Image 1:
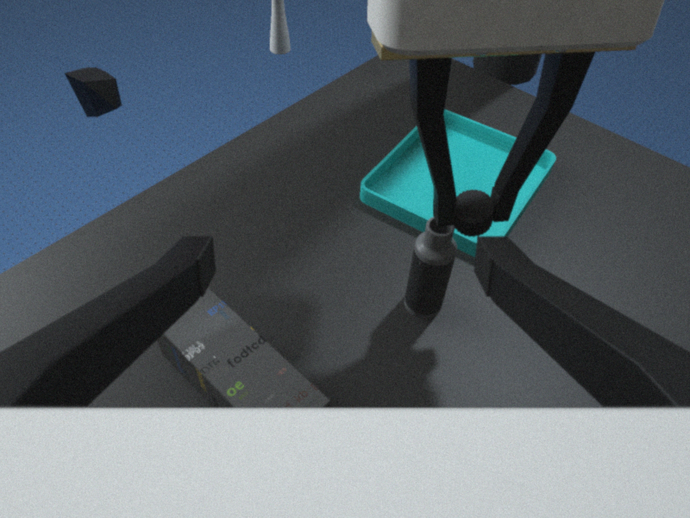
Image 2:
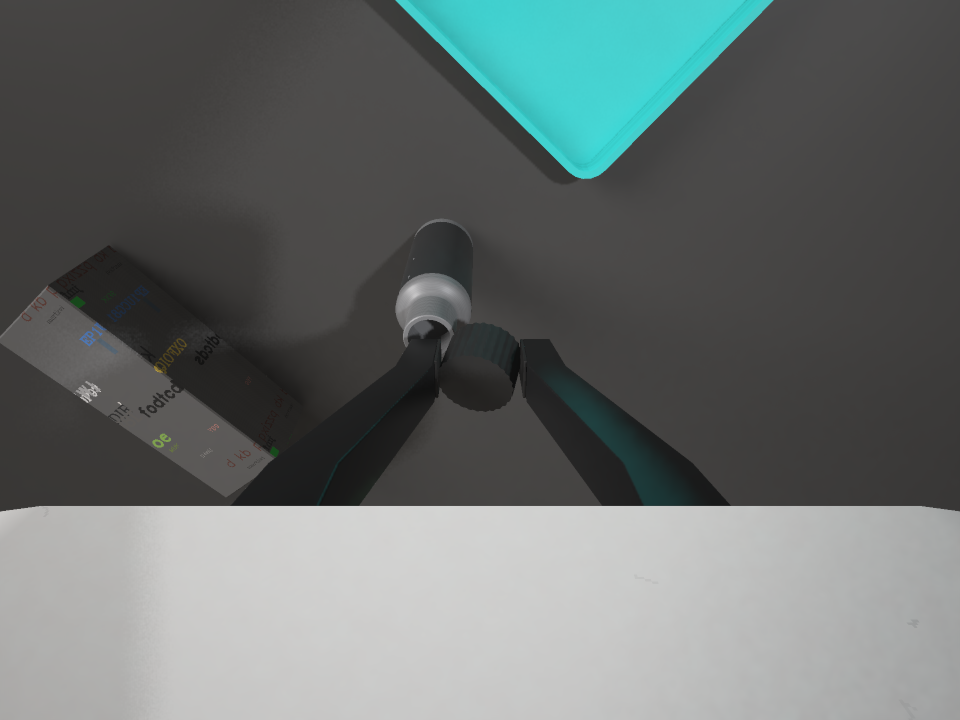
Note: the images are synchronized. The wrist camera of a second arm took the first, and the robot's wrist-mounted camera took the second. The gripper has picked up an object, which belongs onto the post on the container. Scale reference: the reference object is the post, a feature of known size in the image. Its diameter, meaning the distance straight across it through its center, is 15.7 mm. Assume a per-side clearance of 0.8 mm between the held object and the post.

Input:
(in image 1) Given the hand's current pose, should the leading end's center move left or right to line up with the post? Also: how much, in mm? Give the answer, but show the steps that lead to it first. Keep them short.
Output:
Leading end at [472, 220], post at [440, 225]
Gap along the axis ≈ 4.4 mm
Pushed straight on, it lands at [470, 225]
Its miss has a component of 29.1 px right
Scale that way ≈ 1.84 px/mm
Offset = 29.1 / 1.84 = 15.8 mm
Final answer: 15.8 mm left

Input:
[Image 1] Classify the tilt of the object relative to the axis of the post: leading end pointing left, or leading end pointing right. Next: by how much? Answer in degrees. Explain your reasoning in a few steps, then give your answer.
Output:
Leading end at [472, 220]
10 mm back along its center line: [472, 210]
If it were straight, that would be at [476, 206]
The difference has a component of 2.5 px left
At about 1.91 px/mm, that's 2.5 / 1.91 = 1.3 mm
Its back end leans asin(1.3 / 10) = 7° that way, so its leading end points right
Final answer: 7 degrees right

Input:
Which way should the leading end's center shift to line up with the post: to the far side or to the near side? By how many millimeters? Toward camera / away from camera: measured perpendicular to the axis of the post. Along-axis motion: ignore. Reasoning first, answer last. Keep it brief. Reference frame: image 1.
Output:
Image 1: leading end at [472, 220], post at [440, 225]
Image 2: leading end at [485, 351], post at [429, 338]
Let g be the gap along the axis, d the offset away from image 1's camera, and s the offset to the right in image 1
s ≈ 15.9 mm
In image 1 it looks 6.6 mm out along the axis: 0.71 g + 0.7 d - 0.02 s = 6.6
In image 2 it looks 1.2 mm out along the axis: 0.52 g - 0.83 d + 0.22 s = 1.2
Solving: g = 4.3 mm, d = 5.5 mm
Final answer: 5.5 mm to the near side

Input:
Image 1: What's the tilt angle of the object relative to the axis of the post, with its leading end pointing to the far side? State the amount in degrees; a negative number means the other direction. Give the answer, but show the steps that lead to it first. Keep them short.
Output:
Leading end at [472, 220]
10 mm back along its center line: [472, 210]
If it were straight, that would be at [476, 206]
The difference has a component of 3.2 px to the near side
At about 1.27 px/mm, that's 3.2 / 1.27 = 2.5 mm
Its back end leans asin(2.5 / 10) = 14° that way, so its leading end points to the far side
Final answer: 14
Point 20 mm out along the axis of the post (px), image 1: [446, 199]
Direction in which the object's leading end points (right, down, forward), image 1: [0.17, 0.48, 0.86]
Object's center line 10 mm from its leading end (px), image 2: [478, 375]
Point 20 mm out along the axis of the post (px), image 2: [423, 377]
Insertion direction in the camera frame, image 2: [0.00, -0.54, 0.84]
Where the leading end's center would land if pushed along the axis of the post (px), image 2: [485, 343]

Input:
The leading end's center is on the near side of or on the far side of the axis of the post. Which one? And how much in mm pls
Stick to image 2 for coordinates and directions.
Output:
0.4 mm to the far side

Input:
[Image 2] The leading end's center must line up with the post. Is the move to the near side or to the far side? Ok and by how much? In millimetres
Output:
0.4 mm to the near side
